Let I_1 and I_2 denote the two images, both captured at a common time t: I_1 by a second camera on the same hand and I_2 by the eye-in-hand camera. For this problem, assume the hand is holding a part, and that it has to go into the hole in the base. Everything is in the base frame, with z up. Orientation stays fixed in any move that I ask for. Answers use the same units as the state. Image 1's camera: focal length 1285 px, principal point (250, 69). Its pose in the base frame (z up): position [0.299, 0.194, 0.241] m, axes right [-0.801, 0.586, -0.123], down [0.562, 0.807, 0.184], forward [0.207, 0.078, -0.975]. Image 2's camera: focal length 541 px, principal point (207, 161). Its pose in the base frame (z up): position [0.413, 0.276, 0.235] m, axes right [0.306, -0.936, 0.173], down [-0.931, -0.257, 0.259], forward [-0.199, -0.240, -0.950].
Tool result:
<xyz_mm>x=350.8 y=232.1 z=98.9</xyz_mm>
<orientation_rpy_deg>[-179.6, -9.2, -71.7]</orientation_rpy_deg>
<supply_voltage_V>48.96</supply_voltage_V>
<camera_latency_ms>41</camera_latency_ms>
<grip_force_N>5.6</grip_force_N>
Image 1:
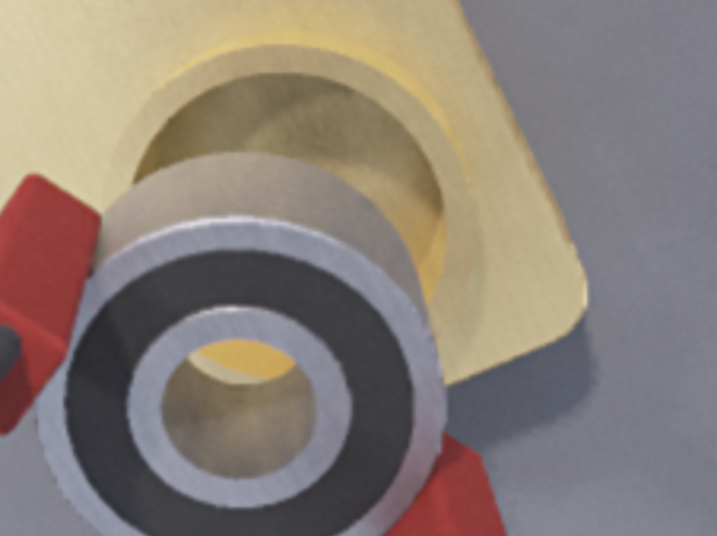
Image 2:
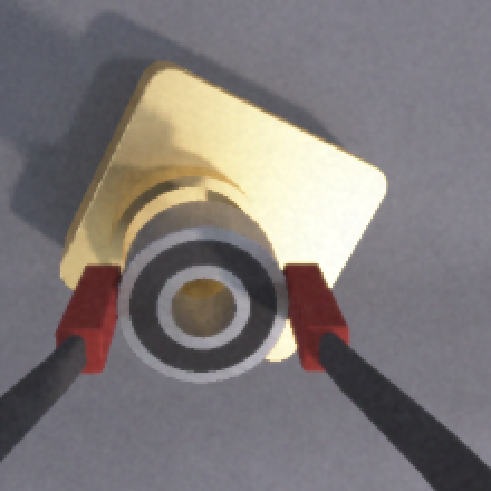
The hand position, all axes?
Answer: x=350.8 y=232.1 z=98.9
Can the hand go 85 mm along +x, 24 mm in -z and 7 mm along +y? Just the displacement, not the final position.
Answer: x=85.0 y=7.0 z=-24.0
